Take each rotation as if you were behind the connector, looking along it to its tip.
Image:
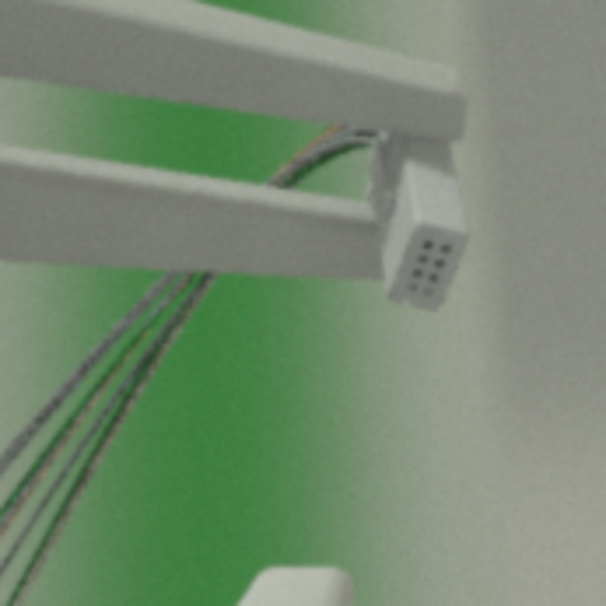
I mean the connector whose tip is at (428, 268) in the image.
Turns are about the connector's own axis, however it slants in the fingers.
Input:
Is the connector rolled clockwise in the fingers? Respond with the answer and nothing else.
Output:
no
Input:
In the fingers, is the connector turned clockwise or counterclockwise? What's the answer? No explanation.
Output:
counterclockwise
